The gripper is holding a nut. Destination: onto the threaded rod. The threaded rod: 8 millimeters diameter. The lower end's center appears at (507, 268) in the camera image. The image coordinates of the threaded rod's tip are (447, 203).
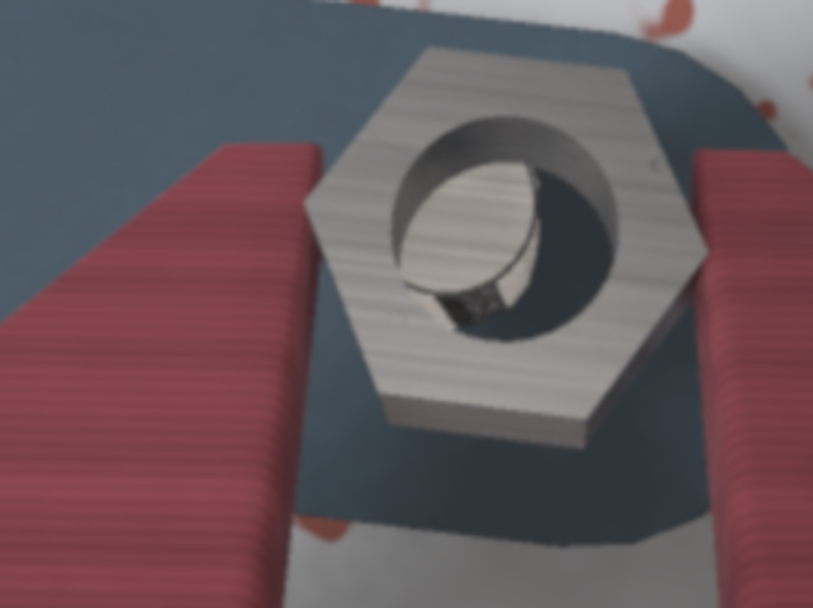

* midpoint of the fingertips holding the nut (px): (507, 189)
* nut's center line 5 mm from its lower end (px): (505, 238)
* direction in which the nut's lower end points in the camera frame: [0.02, 0.42, 0.91]
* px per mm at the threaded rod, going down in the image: 24.1
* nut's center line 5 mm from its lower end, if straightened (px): (507, 256)
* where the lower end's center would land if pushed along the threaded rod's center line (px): (506, 286)

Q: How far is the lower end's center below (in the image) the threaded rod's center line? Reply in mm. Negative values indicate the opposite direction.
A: 3

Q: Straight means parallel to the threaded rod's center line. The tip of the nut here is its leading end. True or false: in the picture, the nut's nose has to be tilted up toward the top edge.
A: True

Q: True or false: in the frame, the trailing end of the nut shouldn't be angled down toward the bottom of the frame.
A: False

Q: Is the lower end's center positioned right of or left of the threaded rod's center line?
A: right

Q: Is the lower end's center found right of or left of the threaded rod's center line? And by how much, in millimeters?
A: 2 mm right
